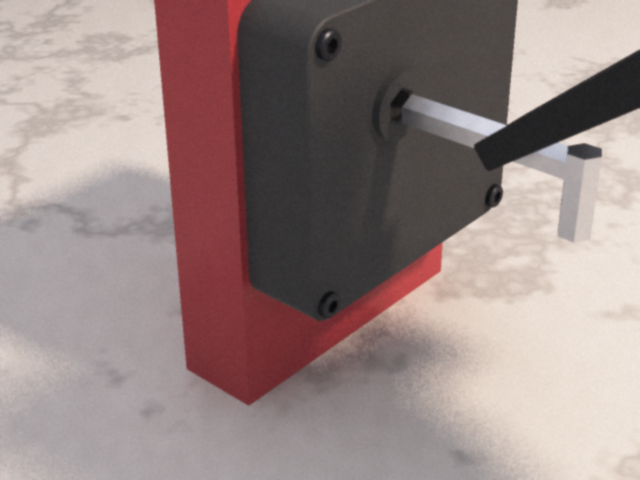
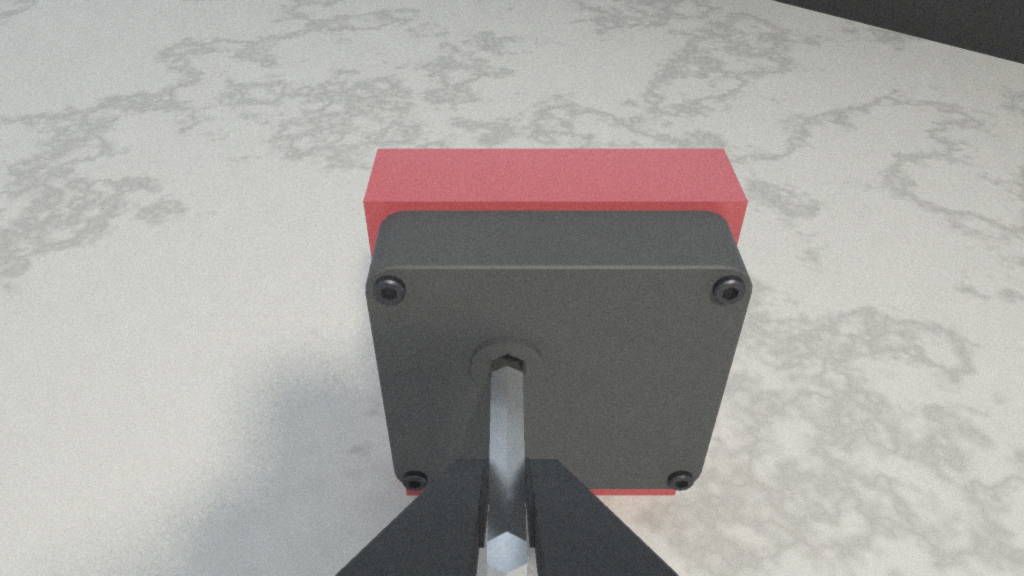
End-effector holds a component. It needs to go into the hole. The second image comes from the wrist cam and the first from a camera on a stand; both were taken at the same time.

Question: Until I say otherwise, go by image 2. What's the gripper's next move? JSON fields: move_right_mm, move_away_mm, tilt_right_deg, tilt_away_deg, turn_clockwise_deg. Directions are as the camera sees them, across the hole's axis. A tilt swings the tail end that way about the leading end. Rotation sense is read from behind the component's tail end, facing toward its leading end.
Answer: {"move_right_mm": 0.1, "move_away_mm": 0.0, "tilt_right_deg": 0, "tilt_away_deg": 0, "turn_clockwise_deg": 0}
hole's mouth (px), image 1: (401, 106)
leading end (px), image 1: (409, 109)
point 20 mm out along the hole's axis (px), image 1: (472, 130)
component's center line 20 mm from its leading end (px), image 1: (481, 133)
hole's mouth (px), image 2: (507, 369)
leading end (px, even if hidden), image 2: (507, 376)
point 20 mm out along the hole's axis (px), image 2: (507, 439)
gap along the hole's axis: 2.4 mm
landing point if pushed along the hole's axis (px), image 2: (507, 369)
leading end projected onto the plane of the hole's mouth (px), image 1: (401, 106)
